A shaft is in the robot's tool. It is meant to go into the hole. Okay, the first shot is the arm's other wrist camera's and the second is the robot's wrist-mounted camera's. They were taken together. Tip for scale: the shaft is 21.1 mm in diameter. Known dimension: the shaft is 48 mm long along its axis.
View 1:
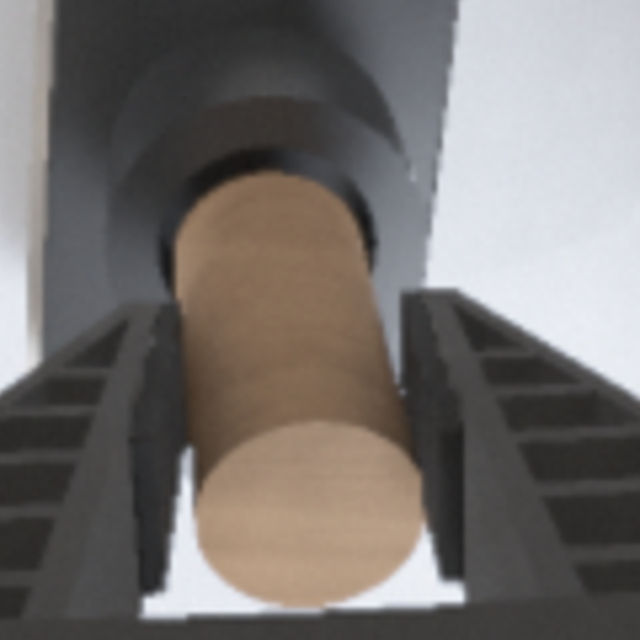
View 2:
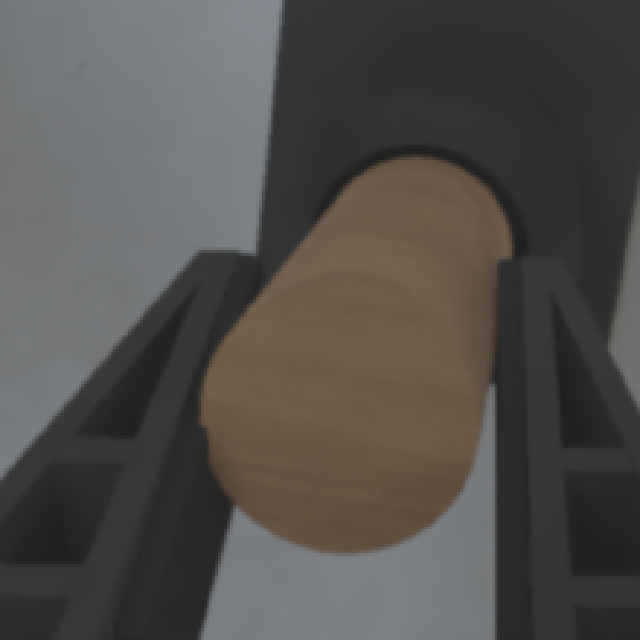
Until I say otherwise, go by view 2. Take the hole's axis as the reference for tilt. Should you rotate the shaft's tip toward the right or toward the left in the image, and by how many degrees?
Toward the left, 2.2°
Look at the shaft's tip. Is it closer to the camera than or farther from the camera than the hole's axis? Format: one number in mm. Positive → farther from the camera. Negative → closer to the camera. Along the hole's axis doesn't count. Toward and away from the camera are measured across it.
-1
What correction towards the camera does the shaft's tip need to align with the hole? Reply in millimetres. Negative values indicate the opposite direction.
-1
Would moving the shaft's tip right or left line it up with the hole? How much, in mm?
0 mm
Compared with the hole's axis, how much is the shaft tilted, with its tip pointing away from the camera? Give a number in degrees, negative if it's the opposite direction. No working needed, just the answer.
4.3
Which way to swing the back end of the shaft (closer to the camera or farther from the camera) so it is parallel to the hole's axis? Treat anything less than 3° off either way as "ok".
farther
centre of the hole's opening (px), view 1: x=267, y=249
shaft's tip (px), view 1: x=268, y=257
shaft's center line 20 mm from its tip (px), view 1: x=284, y=353
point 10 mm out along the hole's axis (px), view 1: x=273, y=287
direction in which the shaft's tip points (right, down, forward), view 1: [-0.08, -0.49, 0.87]
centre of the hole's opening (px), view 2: x=418, y=251
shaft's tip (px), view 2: x=417, y=249
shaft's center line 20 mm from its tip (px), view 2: x=392, y=305
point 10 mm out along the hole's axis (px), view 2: x=408, y=284
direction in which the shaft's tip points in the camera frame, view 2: [0.06, -0.17, 0.98]
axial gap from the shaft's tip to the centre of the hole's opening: 1 mm
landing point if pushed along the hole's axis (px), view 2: x=418, y=246
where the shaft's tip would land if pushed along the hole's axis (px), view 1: x=268, y=254
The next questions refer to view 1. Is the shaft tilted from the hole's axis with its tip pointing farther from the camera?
no
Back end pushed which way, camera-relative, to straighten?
Toward the camera.
